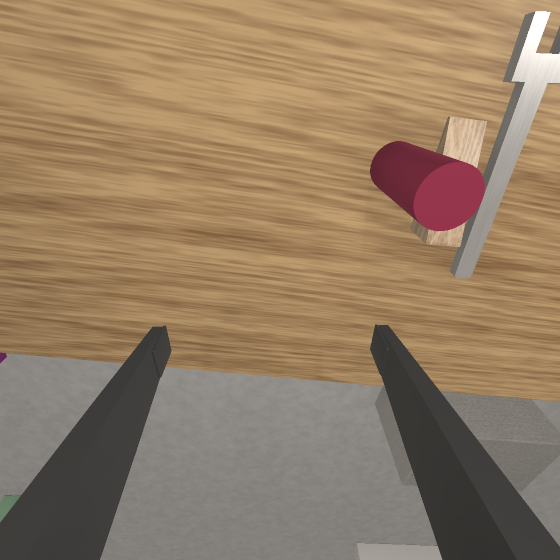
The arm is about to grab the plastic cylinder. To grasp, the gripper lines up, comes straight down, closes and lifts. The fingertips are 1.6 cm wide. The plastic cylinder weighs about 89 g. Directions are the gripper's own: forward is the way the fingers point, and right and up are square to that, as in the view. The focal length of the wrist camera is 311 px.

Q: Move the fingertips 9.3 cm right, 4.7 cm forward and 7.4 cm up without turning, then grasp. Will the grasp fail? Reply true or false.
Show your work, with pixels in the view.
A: Open fingertips: [360, 156] and [553, 158]
Their height above the table: 9.3 cm
Way in: clear.
Between the pads: nothing. They close 0.6 cm short of it.
Answer: true

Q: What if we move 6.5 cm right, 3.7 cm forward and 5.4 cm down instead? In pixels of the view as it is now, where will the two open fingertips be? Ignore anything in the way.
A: [295, 362] and [438, 360]

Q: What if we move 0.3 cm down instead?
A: [170, 343] and [371, 342]

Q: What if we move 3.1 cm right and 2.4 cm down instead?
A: [238, 373] and [423, 371]

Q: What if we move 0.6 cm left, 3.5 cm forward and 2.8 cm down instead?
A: [182, 334] and [339, 333]

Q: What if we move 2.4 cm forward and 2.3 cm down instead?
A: [187, 340] and [354, 338]

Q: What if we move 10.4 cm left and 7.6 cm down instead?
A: [12, 438] and [178, 435]

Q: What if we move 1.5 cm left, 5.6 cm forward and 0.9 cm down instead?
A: [171, 291] and [322, 290]

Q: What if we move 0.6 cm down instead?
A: [171, 347] and [370, 345]
